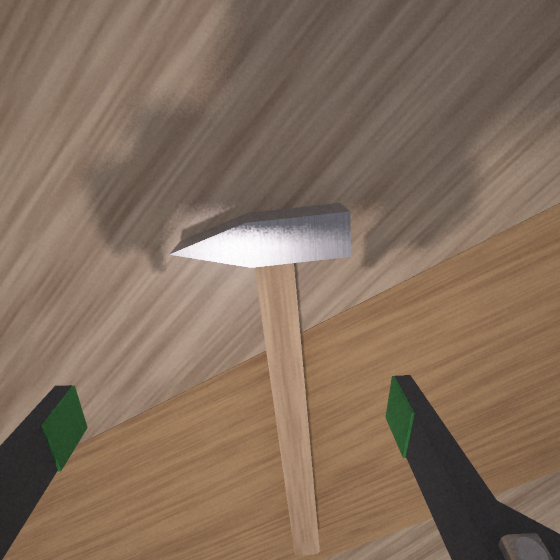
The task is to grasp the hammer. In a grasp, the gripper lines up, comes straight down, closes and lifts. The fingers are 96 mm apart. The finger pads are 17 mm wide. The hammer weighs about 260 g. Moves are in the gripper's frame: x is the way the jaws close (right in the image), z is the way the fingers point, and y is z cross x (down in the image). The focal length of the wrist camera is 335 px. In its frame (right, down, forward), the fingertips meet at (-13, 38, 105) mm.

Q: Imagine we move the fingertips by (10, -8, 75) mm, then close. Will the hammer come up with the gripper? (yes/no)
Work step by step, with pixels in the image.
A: Open fingertips: (172, 284) and (359, 280)
Their height above the table: 8 mm
Way in: clear.
The fingers overlap it by 7 mm from their tips.
Width at the pads: 20 mm
Once gripped, the pads press on it head-on.
Weight: about 260 g
Center of mass: (280, 275), 5 mm horizontally from the middle of where it's gripped
The pads can hold that.
Answer: yes

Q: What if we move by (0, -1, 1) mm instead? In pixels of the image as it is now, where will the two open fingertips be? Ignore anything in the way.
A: (83, 401) and (387, 392)

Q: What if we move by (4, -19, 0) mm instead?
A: (79, 356) and (408, 347)

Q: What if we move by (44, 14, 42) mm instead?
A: (236, 357) and (447, 351)

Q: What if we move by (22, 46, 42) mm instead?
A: (195, 413) and (392, 407)

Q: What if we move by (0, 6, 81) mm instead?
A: (159, 304) and (336, 301)

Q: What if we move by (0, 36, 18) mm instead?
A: (125, 442) and (362, 433)
